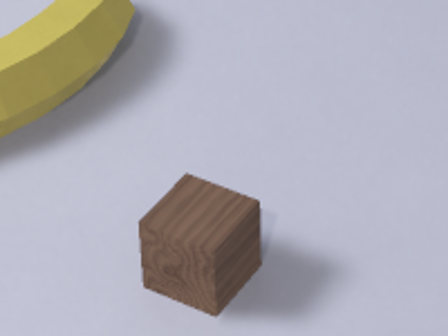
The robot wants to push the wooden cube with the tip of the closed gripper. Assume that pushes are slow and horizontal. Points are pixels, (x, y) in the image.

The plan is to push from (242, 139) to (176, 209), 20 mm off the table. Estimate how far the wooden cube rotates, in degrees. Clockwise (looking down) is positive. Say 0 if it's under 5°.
-25
